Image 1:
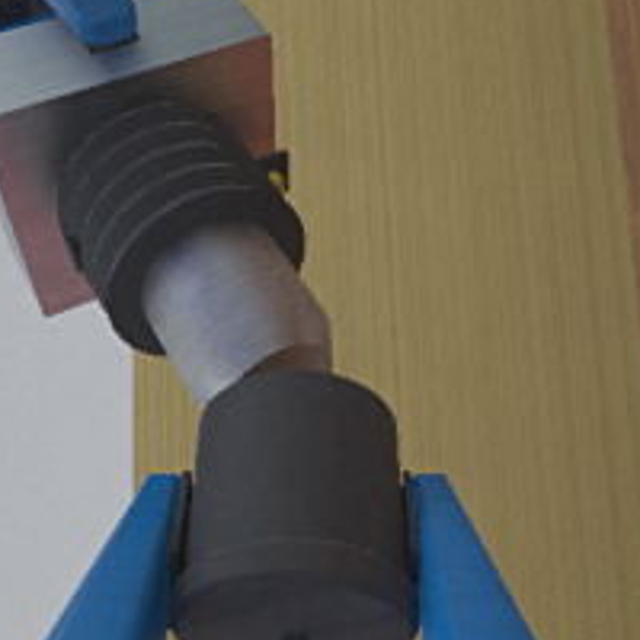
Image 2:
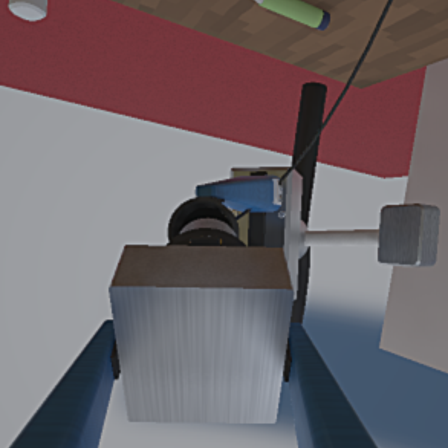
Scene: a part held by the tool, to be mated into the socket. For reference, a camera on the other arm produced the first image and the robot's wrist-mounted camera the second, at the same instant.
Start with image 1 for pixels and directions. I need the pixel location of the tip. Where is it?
(280, 388)
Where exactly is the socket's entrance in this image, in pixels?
(298, 433)
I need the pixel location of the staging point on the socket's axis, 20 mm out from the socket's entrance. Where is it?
(299, 347)
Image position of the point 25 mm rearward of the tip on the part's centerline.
(220, 293)
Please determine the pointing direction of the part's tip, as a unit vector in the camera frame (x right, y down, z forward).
[0.48, 0.72, -0.50]
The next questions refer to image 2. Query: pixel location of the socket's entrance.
(202, 232)
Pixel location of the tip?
(208, 238)
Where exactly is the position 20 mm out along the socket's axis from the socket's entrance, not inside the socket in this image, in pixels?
(198, 231)
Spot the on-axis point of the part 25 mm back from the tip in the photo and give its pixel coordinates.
(206, 266)
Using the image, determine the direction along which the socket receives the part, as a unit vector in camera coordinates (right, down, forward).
[0.02, -0.10, 0.99]
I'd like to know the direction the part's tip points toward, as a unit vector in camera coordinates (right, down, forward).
[-0.01, -0.56, 0.83]
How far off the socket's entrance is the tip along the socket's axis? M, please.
0.0074 m
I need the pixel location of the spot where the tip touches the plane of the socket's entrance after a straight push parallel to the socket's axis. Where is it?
(209, 238)
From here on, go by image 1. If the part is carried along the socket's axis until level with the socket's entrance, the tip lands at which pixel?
(279, 421)
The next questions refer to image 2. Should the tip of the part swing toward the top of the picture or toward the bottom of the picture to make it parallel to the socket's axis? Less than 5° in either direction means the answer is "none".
down
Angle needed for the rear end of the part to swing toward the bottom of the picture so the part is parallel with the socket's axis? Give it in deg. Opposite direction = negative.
-28.6
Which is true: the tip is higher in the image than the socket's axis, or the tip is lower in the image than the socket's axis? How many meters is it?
0.0032 m lower
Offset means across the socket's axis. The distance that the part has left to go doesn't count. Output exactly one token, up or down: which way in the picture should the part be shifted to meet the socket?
up
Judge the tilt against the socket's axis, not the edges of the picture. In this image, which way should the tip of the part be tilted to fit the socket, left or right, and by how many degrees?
Right, 1.7 degrees
